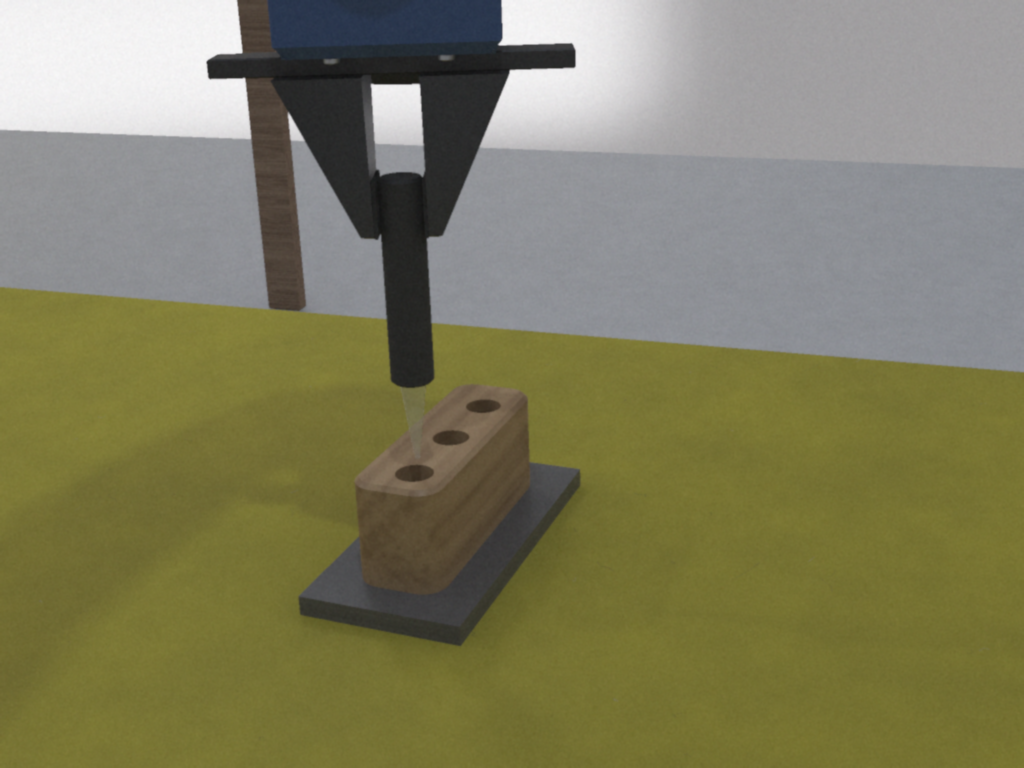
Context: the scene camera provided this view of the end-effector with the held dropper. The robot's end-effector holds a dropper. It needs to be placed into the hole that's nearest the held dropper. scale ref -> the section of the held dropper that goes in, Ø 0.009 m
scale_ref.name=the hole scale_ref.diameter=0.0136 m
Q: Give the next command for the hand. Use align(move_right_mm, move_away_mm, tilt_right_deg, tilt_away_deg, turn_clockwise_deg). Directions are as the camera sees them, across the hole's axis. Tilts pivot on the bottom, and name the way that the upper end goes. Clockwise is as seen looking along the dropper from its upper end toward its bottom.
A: align(-1.4, 0.1, 0, 0, 0)

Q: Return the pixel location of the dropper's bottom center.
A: (417, 457)

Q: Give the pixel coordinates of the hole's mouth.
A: (414, 473)

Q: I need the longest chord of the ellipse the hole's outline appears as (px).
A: 39 px

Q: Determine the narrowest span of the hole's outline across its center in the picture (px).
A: 17 px

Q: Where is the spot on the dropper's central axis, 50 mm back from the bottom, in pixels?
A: (409, 319)

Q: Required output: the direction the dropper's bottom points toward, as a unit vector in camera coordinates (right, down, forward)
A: [0.03, 0.93, 0.37]

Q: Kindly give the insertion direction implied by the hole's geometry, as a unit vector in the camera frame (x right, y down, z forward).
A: [0.03, 0.93, 0.37]

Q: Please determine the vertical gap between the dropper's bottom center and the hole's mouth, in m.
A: 0.0059 m

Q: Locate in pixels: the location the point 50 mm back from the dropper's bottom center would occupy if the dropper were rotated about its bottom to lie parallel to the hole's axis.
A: (408, 319)

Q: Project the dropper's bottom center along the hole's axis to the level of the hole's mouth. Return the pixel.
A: (418, 473)
